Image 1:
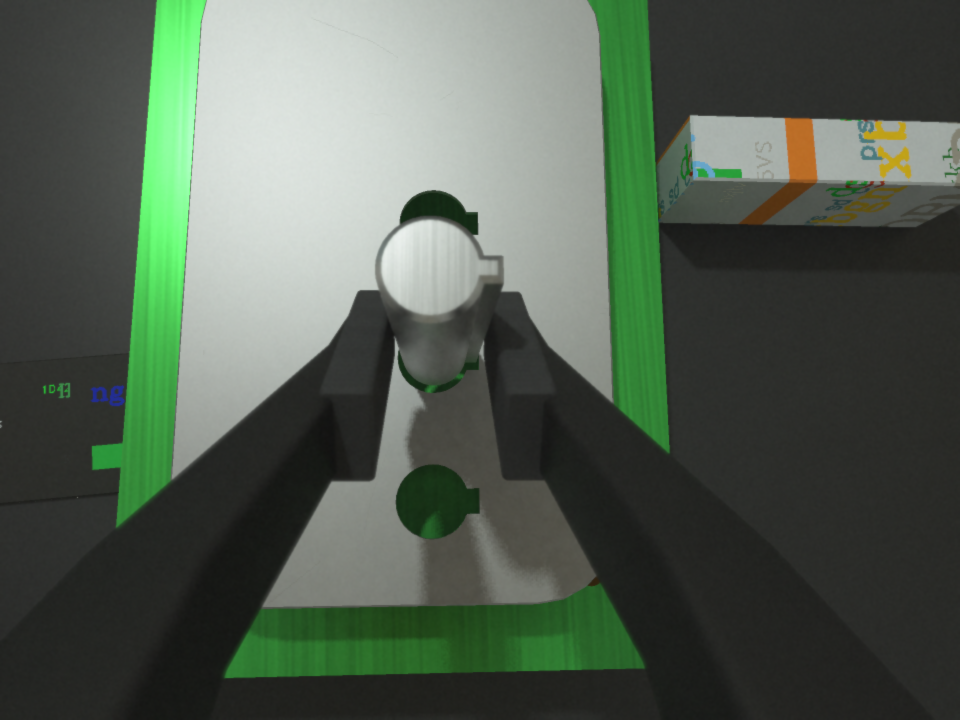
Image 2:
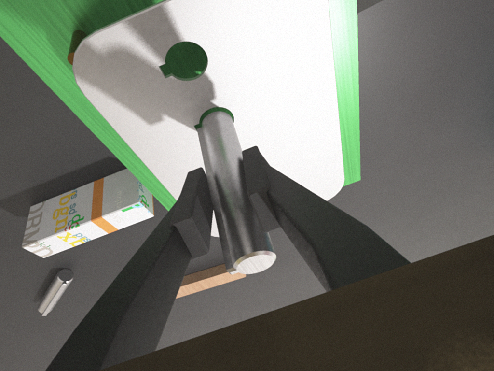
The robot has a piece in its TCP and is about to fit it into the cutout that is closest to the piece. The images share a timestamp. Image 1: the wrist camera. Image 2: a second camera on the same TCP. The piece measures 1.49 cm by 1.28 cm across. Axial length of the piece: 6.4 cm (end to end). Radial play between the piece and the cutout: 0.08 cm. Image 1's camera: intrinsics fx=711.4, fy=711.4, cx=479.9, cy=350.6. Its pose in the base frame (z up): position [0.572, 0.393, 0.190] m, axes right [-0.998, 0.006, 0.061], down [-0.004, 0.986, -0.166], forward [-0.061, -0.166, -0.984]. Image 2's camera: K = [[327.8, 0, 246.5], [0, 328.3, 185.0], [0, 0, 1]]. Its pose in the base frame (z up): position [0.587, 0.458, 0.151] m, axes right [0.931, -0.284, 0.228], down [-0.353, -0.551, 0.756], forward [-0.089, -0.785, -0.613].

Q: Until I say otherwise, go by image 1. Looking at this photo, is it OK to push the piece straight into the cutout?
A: Yes. It's lined up and straight, so guide it straight in.
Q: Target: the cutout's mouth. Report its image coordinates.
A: (433, 357)
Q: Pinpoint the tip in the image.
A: (434, 354)
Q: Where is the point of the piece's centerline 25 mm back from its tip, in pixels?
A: (433, 331)
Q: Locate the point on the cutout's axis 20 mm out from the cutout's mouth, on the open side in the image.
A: (432, 339)
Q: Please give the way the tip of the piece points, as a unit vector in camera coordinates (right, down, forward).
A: [-0.06, 0.16, 0.99]
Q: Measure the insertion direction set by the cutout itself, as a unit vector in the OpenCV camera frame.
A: [-0.06, 0.17, 0.98]
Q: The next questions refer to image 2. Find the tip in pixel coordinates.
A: (217, 123)
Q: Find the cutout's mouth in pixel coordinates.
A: (216, 121)
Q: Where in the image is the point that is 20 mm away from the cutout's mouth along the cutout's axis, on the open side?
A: (226, 155)
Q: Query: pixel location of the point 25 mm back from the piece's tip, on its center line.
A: (229, 166)
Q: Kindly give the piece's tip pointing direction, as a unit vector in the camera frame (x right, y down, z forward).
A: [-0.23, -0.75, 0.62]
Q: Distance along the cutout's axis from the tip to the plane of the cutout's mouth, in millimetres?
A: 0 mm
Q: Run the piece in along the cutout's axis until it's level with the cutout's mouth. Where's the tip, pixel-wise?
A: (217, 122)
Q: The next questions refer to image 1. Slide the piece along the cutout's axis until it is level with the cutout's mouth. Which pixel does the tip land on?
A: (434, 354)
